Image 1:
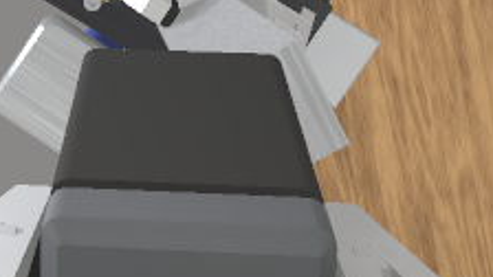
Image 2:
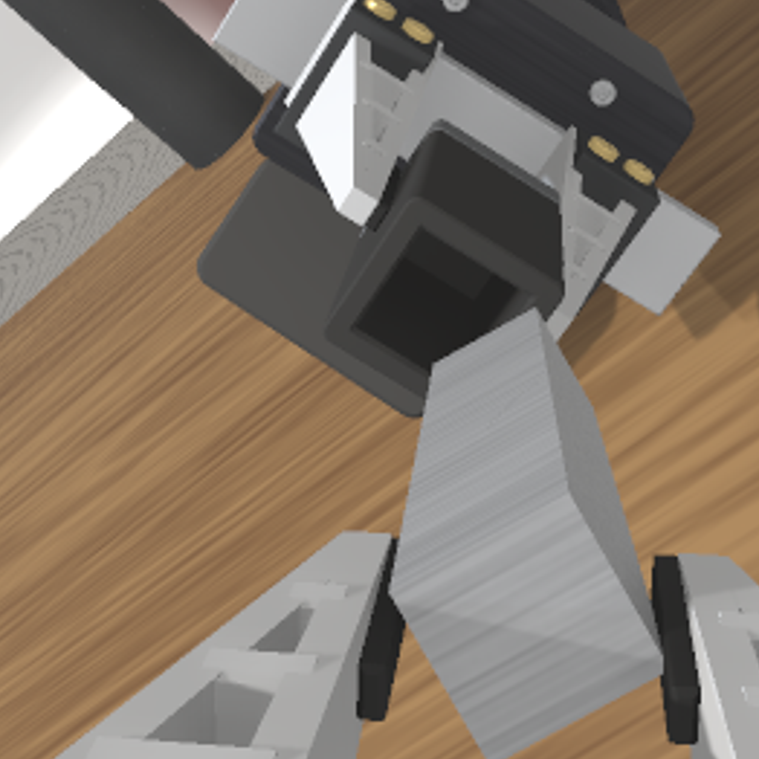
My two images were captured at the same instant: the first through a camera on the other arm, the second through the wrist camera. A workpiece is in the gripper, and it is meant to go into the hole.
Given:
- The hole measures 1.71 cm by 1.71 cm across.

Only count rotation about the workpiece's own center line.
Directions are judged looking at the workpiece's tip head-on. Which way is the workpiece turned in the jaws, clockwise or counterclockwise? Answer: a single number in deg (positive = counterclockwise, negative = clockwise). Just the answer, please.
-32
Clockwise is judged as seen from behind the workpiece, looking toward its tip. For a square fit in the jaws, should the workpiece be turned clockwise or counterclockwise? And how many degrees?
Clockwise, 32 deg
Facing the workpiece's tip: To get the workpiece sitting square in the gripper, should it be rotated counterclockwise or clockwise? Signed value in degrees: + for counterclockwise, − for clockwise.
32
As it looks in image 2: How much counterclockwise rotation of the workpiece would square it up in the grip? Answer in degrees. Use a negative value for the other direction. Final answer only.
-32
